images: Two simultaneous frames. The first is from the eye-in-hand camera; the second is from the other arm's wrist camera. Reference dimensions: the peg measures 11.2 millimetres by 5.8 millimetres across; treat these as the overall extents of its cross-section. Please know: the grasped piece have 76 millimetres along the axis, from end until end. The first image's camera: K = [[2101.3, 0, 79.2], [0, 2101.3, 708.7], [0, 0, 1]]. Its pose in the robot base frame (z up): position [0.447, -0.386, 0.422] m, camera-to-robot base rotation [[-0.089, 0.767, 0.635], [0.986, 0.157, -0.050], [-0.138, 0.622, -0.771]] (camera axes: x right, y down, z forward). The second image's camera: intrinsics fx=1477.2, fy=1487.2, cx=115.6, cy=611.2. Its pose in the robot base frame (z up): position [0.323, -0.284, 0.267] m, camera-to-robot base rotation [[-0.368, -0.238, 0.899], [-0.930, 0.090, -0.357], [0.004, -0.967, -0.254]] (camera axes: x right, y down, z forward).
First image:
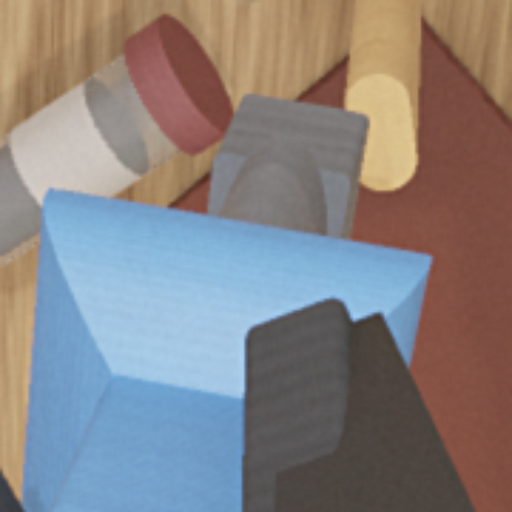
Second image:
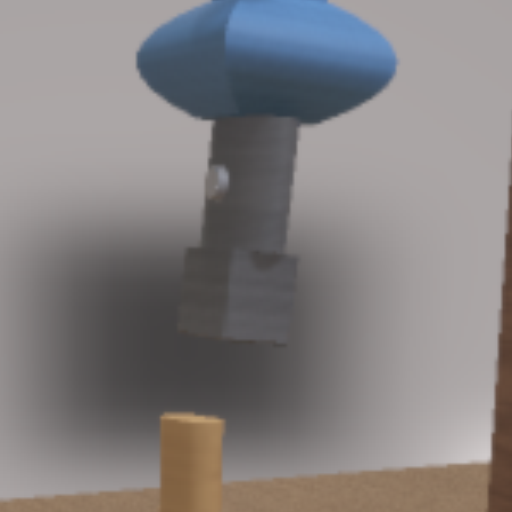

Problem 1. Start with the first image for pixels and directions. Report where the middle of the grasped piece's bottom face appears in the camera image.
(293, 192)

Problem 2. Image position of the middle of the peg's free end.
(380, 133)

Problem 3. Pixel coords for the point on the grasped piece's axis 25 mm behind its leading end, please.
(244, 324)

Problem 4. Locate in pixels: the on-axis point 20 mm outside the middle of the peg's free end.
(374, 231)

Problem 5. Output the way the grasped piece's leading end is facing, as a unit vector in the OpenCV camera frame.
[0.23, -0.60, 0.76]

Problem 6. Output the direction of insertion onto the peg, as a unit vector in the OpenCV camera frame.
[0.14, -0.62, 0.77]

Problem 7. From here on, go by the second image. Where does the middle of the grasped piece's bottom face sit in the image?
(231, 339)

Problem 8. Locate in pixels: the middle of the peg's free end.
(191, 418)

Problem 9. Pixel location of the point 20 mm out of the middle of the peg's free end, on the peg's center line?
(193, 282)

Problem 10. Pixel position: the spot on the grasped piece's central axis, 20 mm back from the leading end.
(246, 202)

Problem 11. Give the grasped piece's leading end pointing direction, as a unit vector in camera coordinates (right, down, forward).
[-0.09, 0.97, 0.22]

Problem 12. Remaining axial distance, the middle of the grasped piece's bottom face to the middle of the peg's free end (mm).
11.5 mm

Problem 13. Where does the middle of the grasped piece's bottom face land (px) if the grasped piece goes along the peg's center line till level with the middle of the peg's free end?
(229, 415)

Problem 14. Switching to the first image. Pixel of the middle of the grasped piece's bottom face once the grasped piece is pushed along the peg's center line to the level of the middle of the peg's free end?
(300, 138)

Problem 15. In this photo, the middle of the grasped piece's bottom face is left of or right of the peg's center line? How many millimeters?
7.2 mm left

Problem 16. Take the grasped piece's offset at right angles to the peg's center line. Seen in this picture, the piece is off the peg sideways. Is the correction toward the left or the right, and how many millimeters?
Toward the right, 7.2 mm

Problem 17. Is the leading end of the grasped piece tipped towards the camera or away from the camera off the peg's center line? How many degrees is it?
0°

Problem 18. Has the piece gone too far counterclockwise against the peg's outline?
No

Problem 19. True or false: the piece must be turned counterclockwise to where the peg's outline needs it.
True

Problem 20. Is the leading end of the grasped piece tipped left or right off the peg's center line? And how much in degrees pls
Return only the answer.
5° right

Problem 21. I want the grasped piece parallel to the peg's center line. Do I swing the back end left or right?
Right

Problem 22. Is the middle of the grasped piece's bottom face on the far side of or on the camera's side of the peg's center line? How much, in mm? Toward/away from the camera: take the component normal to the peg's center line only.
1.0 mm to the far side

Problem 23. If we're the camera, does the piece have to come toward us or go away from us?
toward us

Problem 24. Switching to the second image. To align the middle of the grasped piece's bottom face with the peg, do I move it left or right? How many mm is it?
5.8 mm left

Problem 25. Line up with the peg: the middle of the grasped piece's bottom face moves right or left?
Left
